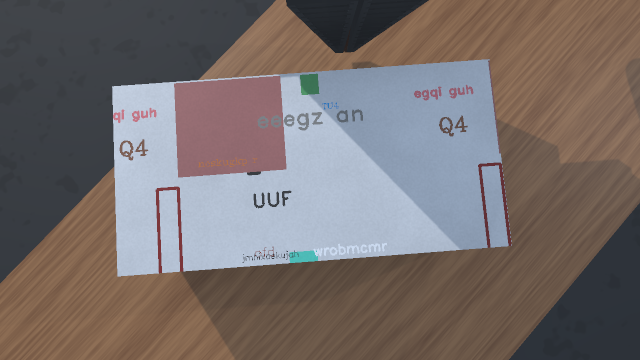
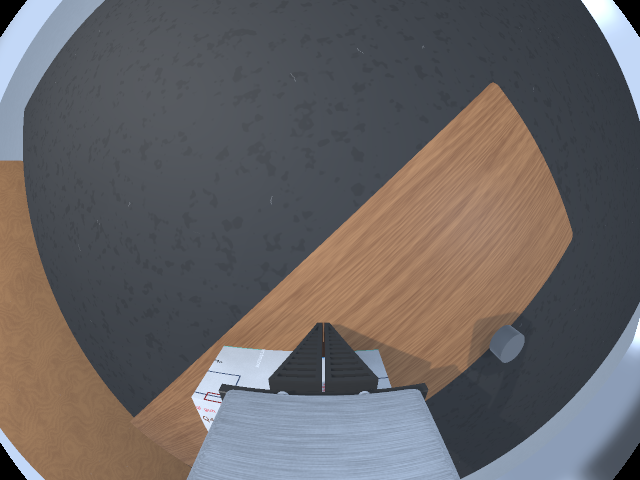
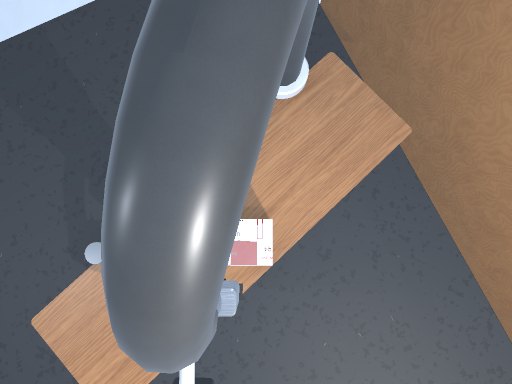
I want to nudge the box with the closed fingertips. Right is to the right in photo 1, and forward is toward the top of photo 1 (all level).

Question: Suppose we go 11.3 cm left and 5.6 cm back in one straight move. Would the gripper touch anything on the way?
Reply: Yes
